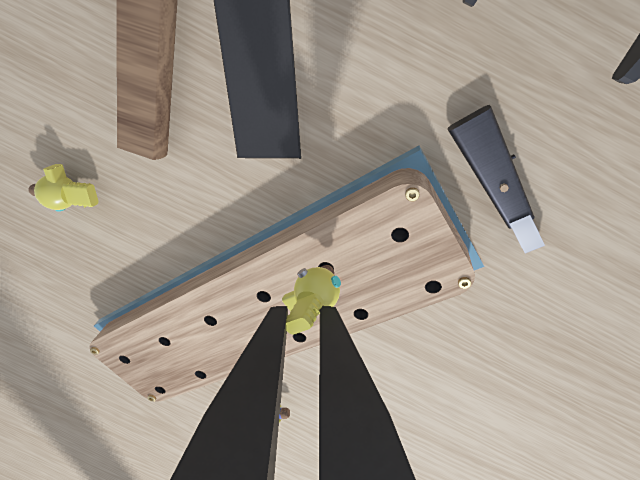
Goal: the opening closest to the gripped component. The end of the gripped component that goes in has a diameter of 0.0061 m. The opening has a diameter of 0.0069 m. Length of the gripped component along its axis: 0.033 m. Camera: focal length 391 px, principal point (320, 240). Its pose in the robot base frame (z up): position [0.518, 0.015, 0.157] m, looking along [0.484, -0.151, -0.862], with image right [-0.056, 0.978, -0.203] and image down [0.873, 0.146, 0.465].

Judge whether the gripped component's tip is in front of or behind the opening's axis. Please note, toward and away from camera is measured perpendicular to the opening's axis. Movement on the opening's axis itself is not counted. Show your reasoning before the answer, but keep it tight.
Tip at (328, 270), opening at (326, 268)
Gap along the axis ≈ 7.8 mm
Pushed straight in, it lands at (330, 258)
Its miss has a component of 10.5 px toward the viewer
Scale that way ≈ 1.9 px/mm
Offset = 10.5 / 1.9 = 5.5 mm
So: in front
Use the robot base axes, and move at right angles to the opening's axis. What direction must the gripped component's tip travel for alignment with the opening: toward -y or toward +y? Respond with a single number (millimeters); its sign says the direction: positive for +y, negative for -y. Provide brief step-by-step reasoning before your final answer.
Move to the right ≈ -1.0 mm, along [0.13, 0.99, -0.06]
Move away from the viewer ≈ 5.5 mm, along [0.99, -0.13, -0.06]
y: -1.0 × 0.99 + 5.5 × -0.13 = -1.7 mm
So: -1.7
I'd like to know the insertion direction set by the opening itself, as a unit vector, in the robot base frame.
[-0.07, -0.05, -1.00]
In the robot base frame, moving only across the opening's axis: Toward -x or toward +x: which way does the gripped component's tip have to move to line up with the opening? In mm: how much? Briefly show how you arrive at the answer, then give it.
Move to the right ≈ -1.0 mm, along [0.13, 0.99, -0.06]
Move away from the viewer ≈ 5.5 mm, along [0.99, -0.13, -0.06]
x: -1.0 × 0.13 + 5.5 × 0.99 = 5.3 mm
So: 5.3 mm +x
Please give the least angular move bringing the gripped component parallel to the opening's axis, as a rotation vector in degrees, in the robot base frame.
[-10, 0, 1]
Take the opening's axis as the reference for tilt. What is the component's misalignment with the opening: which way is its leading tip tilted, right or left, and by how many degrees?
Right, 10 degrees
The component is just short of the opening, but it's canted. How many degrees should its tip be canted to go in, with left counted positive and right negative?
+10°
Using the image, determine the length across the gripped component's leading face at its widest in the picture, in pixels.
12
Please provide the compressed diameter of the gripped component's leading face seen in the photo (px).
9
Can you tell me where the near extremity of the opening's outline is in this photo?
(327, 262)
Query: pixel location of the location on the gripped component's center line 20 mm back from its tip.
(310, 301)
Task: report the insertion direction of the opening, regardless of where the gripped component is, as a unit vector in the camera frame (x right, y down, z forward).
[0.15, -0.53, 0.83]
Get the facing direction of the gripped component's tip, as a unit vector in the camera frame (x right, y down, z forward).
[0.33, -0.51, 0.80]
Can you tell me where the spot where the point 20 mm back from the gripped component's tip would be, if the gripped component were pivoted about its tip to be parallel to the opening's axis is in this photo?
(320, 303)
